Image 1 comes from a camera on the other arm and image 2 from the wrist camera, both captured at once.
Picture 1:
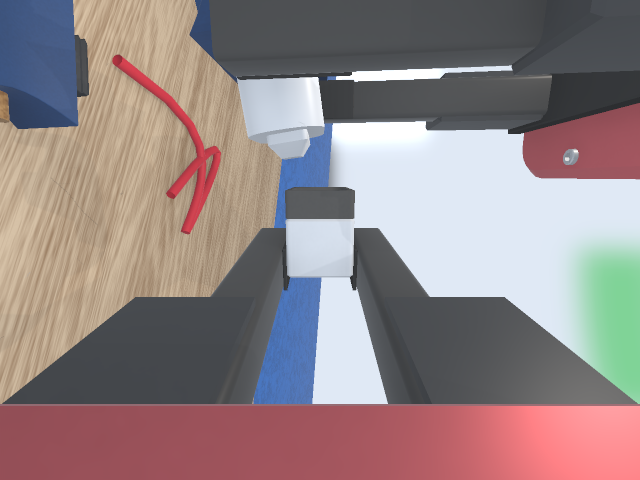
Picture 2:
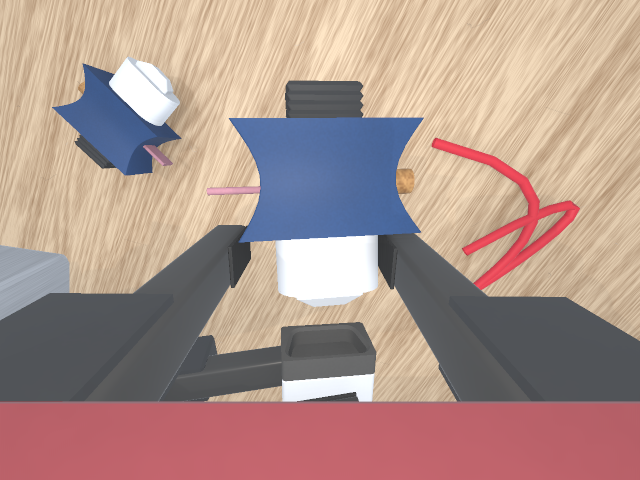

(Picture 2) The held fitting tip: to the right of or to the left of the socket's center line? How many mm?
0.4 mm right
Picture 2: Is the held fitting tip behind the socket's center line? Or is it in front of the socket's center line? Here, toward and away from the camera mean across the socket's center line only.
behind
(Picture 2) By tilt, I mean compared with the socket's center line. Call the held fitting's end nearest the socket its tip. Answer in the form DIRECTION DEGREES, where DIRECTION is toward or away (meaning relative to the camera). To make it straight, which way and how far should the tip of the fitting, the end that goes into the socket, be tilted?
away 8
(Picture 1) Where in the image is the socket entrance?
(320, 188)
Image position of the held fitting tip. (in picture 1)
(292, 157)
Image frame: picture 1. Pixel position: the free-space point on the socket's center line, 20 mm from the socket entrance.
(320, 120)
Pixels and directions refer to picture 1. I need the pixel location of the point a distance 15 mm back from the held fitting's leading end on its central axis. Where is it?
(284, 106)
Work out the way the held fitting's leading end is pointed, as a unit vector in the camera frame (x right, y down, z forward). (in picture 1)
[0.14, 0.96, 0.24]
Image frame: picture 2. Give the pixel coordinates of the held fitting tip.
(328, 302)
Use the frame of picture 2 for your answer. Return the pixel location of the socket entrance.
(325, 339)
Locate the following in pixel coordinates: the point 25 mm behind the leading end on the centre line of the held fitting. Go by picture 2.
(326, 233)
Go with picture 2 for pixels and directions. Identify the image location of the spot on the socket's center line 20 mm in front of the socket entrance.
(327, 285)
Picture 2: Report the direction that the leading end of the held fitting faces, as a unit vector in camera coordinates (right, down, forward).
[0.03, 0.99, 0.16]
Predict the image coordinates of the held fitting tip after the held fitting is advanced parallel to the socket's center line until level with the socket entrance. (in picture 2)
(327, 325)
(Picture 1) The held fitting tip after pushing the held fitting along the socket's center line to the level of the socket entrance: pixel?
(293, 188)
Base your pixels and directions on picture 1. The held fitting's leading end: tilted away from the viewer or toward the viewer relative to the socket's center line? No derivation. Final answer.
away
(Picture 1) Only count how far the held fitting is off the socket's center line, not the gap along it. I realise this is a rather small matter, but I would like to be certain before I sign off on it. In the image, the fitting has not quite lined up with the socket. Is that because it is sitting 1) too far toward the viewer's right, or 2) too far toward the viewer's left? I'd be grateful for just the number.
2
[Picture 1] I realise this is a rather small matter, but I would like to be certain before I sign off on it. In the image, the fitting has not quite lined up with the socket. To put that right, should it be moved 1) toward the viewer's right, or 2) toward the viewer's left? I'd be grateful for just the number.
1
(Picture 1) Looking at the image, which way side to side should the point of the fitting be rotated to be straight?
Left
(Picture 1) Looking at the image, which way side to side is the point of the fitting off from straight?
Right
